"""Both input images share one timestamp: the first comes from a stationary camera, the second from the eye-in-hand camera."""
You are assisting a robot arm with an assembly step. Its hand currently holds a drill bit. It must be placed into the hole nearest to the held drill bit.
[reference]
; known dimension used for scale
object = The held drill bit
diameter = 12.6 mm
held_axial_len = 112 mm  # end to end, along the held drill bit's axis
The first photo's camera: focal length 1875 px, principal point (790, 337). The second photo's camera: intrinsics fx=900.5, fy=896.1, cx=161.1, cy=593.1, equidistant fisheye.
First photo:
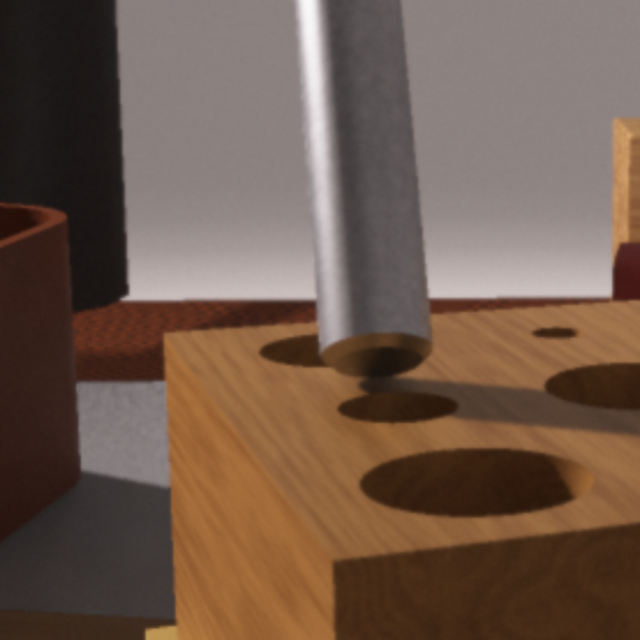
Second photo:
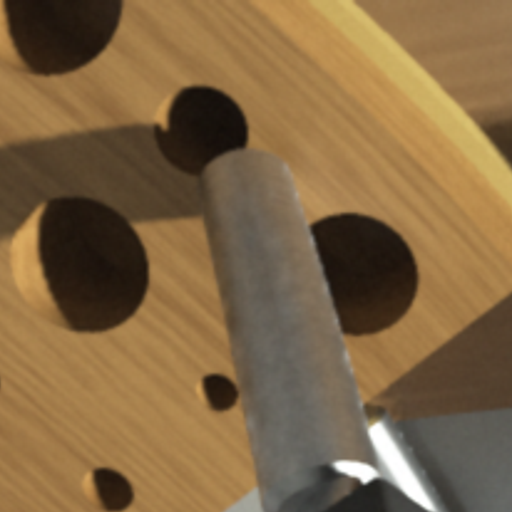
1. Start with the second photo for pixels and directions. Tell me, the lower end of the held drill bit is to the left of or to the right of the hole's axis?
Right
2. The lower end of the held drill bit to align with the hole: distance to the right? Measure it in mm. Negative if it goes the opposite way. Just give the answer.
-6.6
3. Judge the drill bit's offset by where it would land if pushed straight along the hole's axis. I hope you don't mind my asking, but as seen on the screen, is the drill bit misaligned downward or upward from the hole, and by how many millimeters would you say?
Downward, 5.6 mm
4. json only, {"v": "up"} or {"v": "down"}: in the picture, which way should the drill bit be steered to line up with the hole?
{"v": "up"}
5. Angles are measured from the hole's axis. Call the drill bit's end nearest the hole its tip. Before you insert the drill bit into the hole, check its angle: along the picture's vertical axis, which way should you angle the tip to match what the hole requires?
Down
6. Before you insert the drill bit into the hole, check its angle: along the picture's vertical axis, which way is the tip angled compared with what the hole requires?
Up
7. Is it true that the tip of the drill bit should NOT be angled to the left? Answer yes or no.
yes
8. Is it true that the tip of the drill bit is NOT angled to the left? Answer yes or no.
no
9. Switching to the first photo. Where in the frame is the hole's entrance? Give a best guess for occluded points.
(398, 407)
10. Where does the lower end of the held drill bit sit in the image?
(378, 362)
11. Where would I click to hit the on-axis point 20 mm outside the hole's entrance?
(395, 226)
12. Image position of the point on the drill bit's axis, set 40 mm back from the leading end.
(352, 51)
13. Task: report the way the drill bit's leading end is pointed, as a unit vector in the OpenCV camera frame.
[0.15, 0.93, -0.33]
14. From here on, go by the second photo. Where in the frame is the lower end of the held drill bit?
(242, 179)
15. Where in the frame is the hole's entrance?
(200, 131)
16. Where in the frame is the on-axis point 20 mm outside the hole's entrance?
(155, 162)
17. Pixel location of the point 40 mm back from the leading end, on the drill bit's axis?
(305, 421)
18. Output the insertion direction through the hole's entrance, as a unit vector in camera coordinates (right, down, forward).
[0.29, -0.62, 0.72]
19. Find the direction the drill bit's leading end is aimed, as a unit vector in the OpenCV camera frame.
[-0.11, -0.91, 0.41]
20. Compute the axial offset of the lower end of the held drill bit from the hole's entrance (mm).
3.0 mm
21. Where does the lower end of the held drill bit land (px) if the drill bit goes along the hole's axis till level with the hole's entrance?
(247, 174)
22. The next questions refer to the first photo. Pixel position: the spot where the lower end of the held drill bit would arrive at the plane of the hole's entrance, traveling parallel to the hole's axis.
(378, 388)
